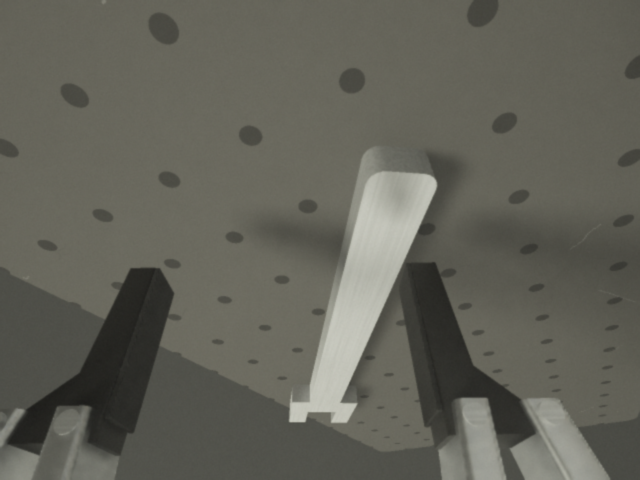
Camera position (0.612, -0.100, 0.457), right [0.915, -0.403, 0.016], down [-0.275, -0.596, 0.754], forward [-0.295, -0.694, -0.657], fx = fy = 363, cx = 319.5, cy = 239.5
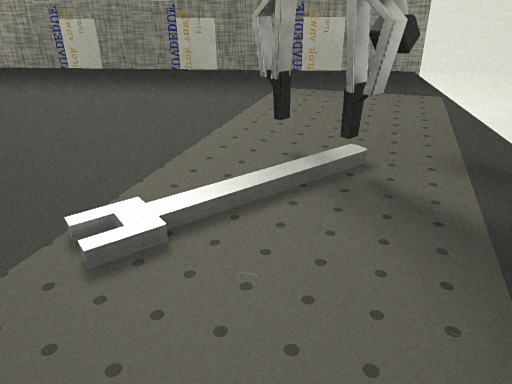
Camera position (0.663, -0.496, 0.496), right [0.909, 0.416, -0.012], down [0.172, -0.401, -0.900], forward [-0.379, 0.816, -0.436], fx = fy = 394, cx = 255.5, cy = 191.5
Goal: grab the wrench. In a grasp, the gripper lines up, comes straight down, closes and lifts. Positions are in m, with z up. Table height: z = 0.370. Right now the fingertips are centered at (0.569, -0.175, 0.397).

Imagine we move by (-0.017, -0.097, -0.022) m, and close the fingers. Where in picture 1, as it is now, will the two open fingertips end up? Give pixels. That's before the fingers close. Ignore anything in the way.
(280, 350) and (408, 347)

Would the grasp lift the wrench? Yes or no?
Yes
